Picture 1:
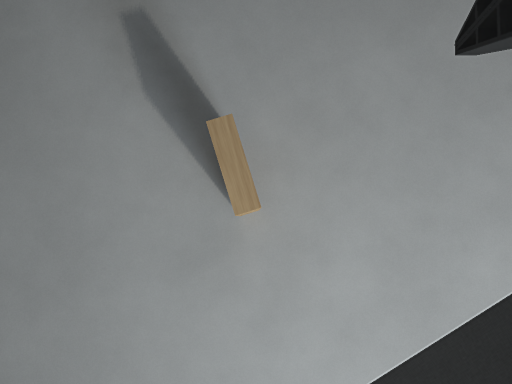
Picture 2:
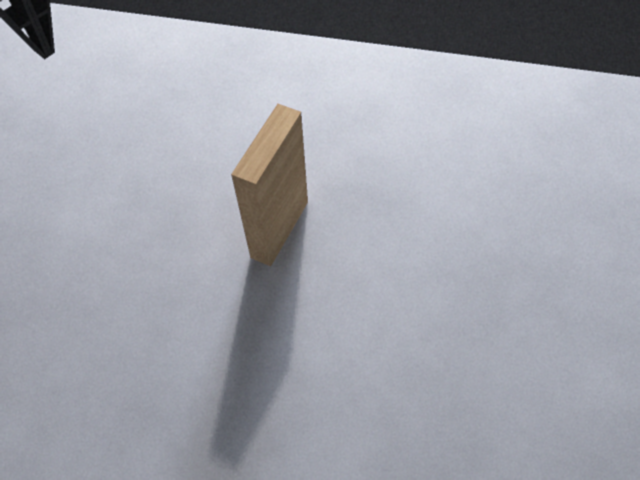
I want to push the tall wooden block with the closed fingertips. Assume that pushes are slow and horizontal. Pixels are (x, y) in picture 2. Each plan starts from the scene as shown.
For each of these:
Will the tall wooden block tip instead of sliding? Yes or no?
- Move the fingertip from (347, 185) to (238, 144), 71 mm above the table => Yes
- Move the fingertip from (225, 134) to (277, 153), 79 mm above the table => Yes
